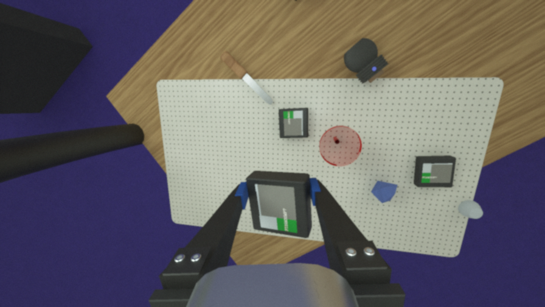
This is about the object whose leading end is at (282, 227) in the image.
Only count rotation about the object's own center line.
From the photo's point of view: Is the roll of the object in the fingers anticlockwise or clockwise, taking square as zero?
Clockwise
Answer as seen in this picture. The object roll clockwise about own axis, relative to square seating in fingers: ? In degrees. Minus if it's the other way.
+18
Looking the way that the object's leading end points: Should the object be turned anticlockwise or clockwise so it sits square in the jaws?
Anticlockwise
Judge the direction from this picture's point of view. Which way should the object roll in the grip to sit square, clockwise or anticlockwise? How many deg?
Anticlockwise, 18°
